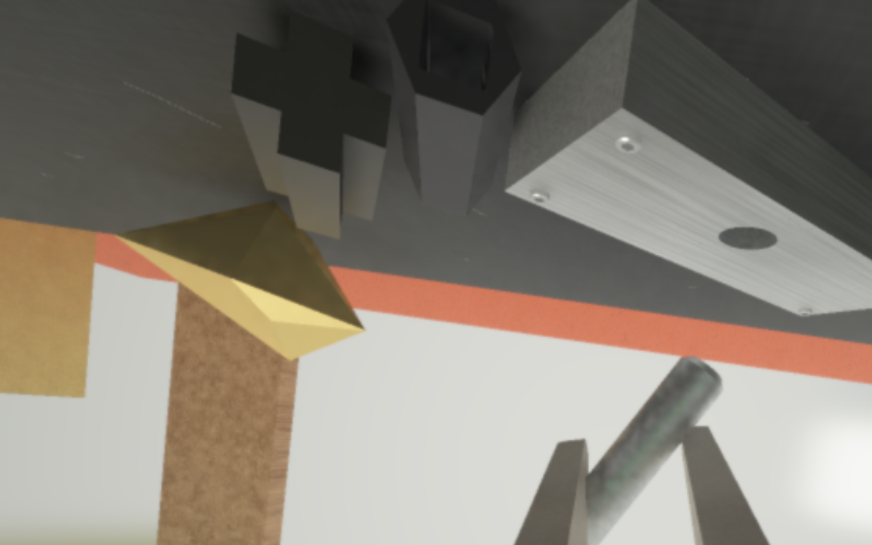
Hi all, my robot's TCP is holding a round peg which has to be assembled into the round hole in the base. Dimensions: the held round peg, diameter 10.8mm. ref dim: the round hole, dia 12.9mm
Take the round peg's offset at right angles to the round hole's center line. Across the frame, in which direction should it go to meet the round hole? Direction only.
right
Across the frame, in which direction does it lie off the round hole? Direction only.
left
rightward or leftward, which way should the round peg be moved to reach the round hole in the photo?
rightward
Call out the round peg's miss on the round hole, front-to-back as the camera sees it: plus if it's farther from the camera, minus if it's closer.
-14.9 mm
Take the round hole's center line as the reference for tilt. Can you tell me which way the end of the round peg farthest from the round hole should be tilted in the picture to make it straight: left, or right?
Right
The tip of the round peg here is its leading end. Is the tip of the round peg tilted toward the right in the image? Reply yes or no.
yes
